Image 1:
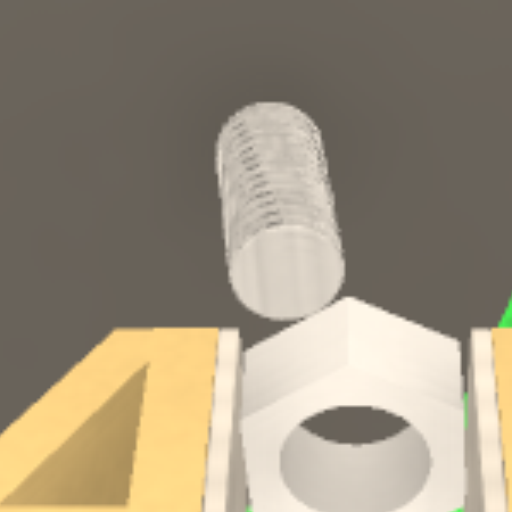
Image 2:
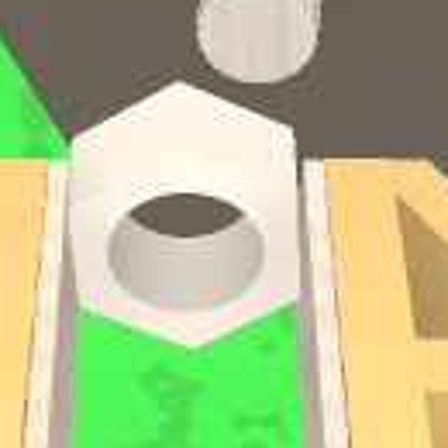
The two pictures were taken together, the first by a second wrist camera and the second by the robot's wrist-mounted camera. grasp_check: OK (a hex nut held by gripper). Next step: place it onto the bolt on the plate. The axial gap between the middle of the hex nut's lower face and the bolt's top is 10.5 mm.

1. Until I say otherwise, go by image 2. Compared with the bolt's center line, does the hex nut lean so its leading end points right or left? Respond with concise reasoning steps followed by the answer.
Leading end at (185, 180)
10 mm back along its center line: (185, 332)
If it were straight, that would be at (158, 334)
The difference has a component of 27.1 px right
At about 24.64 px/mm, that's 27.1 / 24.64 = 1.1 mm
Its back end leans asin(1.1 / 10) = 6° that way, so its leading end points left
=> Left
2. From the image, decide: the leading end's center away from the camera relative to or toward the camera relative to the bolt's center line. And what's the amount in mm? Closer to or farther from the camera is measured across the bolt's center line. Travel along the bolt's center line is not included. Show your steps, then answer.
Image 2: leading end at (185, 180), bolt at (255, 36)
Image 1: leading end at (355, 390), bolt at (287, 275)
Let g be the gap along the axis, d the offset away from image 2's camera, and s the offset to the right in image 2
s ≈ -2.1 mm
In image 2 it looks 6.7 mm out along the axis: 0.57 g + 0.82 d + 0.02 s = 6.7
In image 1 it looks 5.6 mm out along the axis: 0.57 g - 0.8 d - 0.18 s = 5.6
Solving: g = 10.5 mm, d = 0.9 mm
=> 0.9 mm away
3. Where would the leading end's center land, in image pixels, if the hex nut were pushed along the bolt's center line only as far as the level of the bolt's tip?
(210, 45)
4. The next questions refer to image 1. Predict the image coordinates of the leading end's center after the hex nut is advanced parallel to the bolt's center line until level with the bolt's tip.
(331, 261)
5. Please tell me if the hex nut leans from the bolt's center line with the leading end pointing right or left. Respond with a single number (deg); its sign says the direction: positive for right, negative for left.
7
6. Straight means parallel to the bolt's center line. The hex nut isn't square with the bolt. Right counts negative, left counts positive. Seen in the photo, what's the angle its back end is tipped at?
7°
